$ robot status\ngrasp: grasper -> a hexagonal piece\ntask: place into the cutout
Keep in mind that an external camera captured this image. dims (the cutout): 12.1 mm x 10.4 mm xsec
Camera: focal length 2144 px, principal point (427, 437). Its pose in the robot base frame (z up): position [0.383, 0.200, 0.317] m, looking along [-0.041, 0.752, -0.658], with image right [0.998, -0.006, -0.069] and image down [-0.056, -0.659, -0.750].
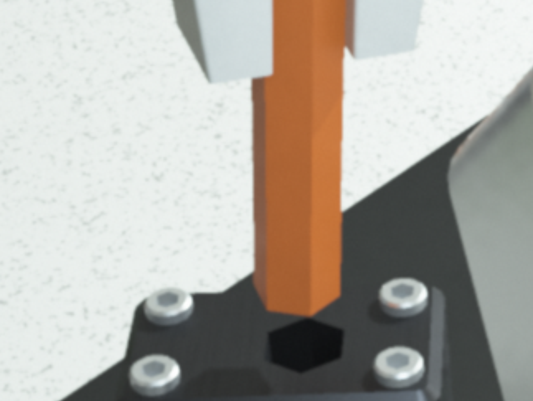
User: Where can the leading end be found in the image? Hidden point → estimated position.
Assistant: (296, 291)

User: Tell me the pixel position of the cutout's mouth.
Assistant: (304, 345)

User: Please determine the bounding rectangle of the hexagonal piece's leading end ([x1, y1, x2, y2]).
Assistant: [255, 267, 337, 317]

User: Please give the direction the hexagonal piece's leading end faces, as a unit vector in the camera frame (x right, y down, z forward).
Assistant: [-0.04, 0.74, 0.67]

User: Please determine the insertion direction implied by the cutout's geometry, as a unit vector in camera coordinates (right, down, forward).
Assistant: [0.07, 0.75, 0.66]

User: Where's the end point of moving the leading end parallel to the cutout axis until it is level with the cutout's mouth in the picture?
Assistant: (303, 345)

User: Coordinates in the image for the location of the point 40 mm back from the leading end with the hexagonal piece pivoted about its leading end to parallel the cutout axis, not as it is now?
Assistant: (259, 25)

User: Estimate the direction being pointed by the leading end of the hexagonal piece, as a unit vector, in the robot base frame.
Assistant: [-0.11, 0.01, -0.99]

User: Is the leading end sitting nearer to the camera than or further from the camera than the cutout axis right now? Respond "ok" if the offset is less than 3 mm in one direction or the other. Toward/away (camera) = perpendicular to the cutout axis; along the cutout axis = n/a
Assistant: ok

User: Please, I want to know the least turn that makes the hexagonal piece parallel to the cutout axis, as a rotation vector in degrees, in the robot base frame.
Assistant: [-1, -6, 0]

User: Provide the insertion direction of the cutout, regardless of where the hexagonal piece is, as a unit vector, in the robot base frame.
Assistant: [0.00, 0.00, -1.00]

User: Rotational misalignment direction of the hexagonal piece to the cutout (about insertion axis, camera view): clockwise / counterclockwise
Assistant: counterclockwise
